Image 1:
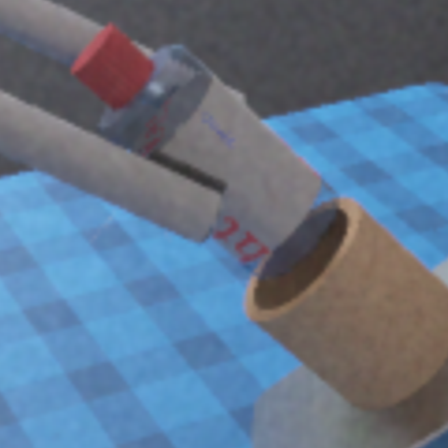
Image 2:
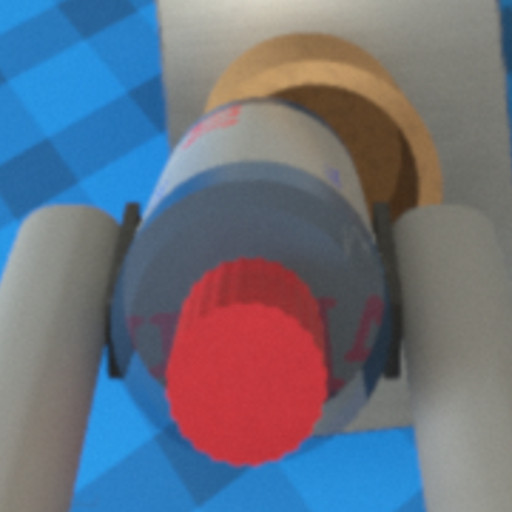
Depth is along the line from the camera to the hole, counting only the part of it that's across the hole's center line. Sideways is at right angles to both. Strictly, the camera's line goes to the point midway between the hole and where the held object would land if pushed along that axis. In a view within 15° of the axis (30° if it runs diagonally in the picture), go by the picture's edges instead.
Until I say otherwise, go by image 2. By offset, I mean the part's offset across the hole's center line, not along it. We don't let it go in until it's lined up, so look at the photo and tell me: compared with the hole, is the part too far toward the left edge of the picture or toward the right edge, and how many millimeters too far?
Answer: Toward the left edge, 7.2 mm
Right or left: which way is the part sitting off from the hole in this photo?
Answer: left
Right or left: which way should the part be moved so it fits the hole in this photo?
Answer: right
